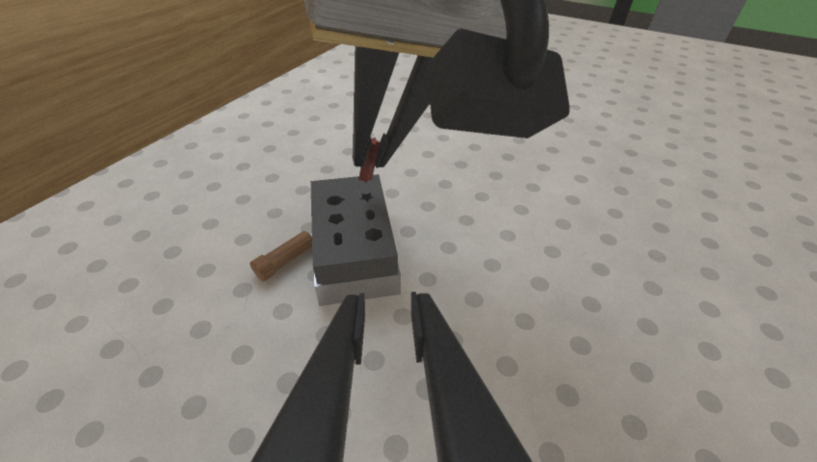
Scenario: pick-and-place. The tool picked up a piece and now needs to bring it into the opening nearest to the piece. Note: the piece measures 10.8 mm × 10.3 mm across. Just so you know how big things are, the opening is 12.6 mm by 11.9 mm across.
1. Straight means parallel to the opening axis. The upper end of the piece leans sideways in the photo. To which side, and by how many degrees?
Right, 13.2°
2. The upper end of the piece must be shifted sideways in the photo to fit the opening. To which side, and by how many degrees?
Left, 13.2°
